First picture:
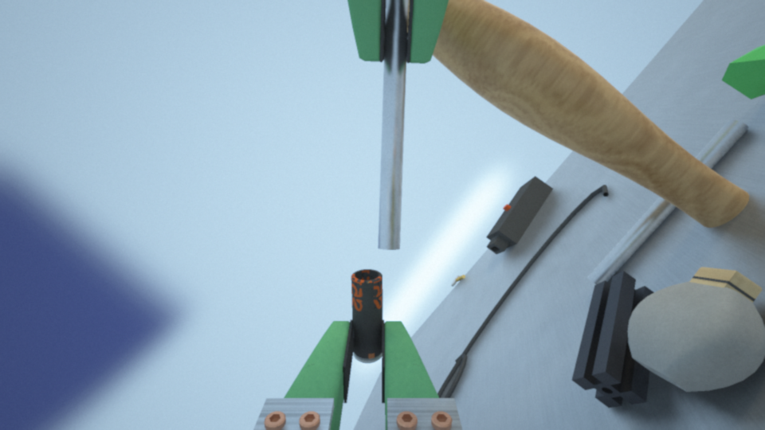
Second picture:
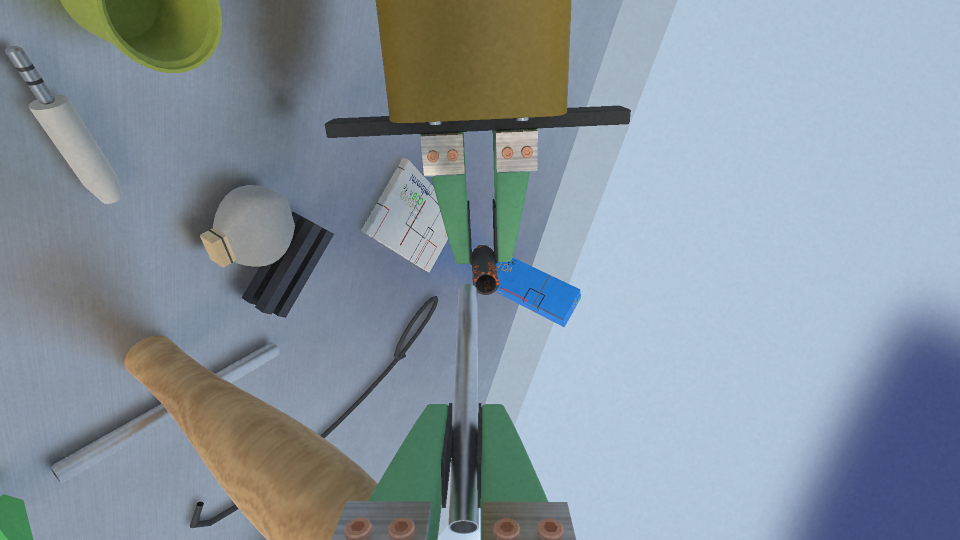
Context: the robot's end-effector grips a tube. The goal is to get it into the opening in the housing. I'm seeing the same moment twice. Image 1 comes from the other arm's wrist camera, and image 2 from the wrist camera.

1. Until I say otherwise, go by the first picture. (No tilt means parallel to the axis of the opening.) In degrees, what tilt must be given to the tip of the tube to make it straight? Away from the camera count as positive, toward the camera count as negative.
+13°

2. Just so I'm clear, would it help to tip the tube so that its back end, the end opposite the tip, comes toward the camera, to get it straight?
Yes

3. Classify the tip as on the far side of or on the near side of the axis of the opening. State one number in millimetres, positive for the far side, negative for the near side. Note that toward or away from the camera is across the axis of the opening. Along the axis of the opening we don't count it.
-2.7

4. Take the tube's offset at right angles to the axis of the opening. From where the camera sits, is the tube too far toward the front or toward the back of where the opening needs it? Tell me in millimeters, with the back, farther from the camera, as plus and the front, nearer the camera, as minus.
-2.7 mm

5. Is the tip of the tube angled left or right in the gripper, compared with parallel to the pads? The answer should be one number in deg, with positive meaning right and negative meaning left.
1

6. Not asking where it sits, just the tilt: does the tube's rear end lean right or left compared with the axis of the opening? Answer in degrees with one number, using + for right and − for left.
2

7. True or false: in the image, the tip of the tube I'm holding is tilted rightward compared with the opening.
False
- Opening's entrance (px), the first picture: [366, 275]
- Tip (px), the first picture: [388, 248]
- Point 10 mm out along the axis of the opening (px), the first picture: [366, 249]
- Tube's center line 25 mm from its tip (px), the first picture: [391, 176]
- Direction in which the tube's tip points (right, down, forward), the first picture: [-0.03, 1.00, 0.04]
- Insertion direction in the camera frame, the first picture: [0.00, 0.96, 0.26]
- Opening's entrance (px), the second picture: [486, 283]
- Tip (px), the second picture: [467, 291]
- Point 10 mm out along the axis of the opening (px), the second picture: [487, 294]
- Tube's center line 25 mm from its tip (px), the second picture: [467, 335]
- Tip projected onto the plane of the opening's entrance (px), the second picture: [467, 279]
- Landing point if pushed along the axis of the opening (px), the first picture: [388, 277]
